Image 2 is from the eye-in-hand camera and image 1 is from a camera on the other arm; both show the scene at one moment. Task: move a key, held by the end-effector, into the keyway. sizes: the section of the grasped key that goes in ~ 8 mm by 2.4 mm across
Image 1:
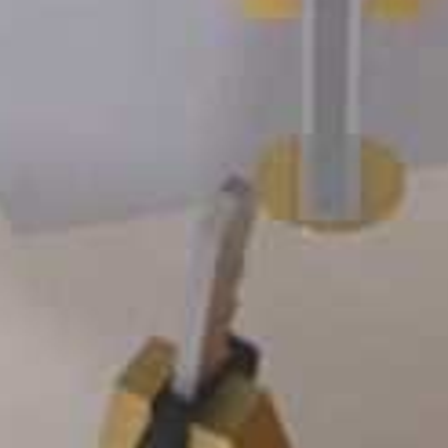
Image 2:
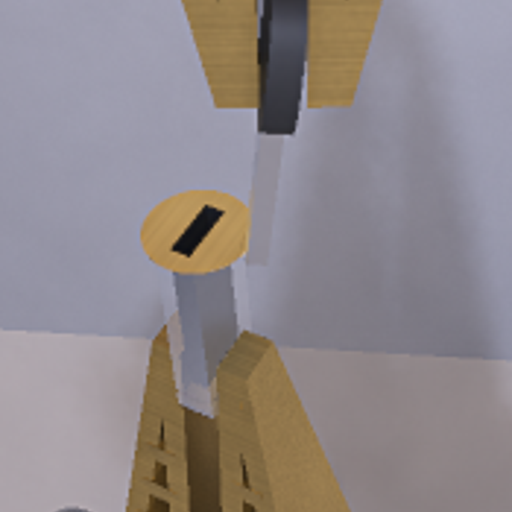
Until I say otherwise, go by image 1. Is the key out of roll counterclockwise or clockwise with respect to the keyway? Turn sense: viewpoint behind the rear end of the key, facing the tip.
counterclockwise
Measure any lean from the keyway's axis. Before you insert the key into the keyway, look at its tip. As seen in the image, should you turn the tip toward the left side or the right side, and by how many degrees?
The left side, 8 degrees
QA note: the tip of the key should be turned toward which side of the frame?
Left
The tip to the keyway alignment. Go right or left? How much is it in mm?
right, 8.4 mm
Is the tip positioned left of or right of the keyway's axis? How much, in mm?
left, 8.4 mm
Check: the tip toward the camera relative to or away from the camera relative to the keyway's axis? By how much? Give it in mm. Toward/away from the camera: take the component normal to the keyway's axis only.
toward, 0.4 mm
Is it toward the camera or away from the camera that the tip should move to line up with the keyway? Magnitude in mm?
away, 0.4 mm
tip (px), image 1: (235, 186)
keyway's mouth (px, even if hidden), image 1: (329, 179)
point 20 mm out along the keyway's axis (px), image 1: (326, 330)
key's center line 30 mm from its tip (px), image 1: (198, 398)
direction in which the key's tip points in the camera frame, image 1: [0.16, -0.81, -0.57]
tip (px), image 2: (255, 255)
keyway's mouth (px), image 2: (197, 230)
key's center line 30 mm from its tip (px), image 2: (277, 67)
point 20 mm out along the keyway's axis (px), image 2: (181, 105)
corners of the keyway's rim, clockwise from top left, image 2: (205, 204), (225, 211), (189, 257), (169, 249)
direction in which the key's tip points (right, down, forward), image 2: [-0.08, 0.75, 0.65]
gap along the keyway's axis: 0.4 mm
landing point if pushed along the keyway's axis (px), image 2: (255, 257)
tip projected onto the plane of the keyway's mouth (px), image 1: (235, 183)
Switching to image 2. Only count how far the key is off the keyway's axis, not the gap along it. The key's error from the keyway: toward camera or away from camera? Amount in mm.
Toward camera, 5.4 mm.
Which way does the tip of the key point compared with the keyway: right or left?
Left
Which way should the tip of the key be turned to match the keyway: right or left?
Right
